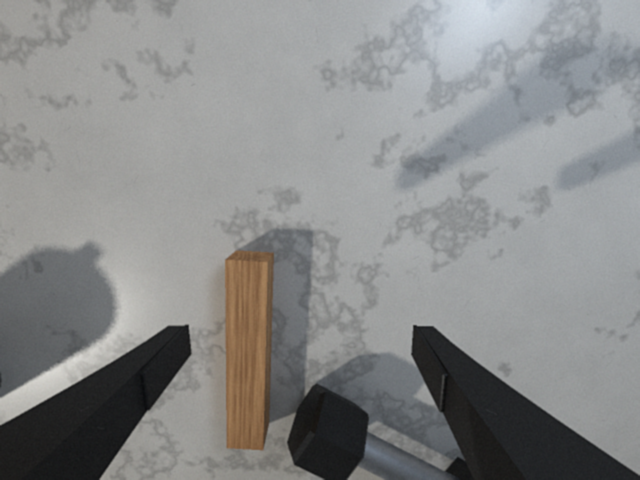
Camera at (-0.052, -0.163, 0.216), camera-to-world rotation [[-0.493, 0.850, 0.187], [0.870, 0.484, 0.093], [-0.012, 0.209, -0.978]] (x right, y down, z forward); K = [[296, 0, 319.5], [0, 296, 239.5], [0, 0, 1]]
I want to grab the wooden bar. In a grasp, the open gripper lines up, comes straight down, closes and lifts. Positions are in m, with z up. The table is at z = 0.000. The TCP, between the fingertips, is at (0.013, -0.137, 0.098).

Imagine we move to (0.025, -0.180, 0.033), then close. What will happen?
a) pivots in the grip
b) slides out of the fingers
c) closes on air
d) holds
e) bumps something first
c

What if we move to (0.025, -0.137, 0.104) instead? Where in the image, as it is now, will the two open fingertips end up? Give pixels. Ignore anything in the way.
(174, 366) and (400, 367)

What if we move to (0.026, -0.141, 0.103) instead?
(165, 363) and (390, 364)

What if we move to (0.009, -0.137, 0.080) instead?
(209, 313) and (404, 313)

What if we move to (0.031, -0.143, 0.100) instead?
(161, 365) and (379, 366)

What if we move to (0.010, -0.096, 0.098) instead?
(275, 374) and (491, 375)

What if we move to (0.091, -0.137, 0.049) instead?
(175, 392) and (323, 392)

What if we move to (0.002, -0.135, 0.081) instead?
(218, 304) and (417, 305)

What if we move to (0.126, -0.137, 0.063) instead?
(141, 450) and (295, 451)
